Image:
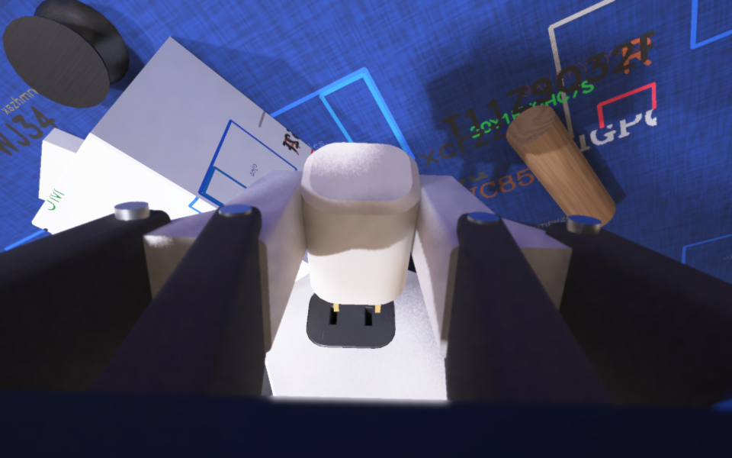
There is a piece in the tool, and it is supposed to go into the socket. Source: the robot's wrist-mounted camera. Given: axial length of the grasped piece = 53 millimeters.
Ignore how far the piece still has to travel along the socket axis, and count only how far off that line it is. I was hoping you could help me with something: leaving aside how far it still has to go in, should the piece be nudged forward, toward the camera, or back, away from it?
back
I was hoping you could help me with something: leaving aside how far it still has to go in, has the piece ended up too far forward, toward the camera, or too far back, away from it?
forward
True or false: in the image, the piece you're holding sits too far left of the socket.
False
